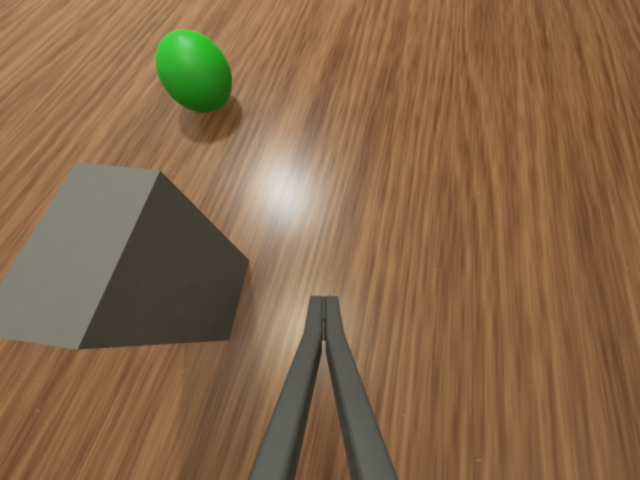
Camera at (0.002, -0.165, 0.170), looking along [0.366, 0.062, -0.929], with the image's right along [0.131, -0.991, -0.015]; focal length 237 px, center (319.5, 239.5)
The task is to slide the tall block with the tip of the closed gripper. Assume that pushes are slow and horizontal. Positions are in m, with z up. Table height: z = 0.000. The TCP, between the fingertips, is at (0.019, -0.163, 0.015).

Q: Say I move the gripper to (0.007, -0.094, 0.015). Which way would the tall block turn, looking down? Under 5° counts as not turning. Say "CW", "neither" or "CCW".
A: CW

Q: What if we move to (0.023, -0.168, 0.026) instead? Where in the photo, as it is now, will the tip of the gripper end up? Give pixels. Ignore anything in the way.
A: (333, 298)

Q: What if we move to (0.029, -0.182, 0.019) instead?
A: (356, 293)

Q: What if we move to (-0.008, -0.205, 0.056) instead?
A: (414, 375)

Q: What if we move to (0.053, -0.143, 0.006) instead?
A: (302, 256)

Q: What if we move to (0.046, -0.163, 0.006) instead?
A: (328, 268)
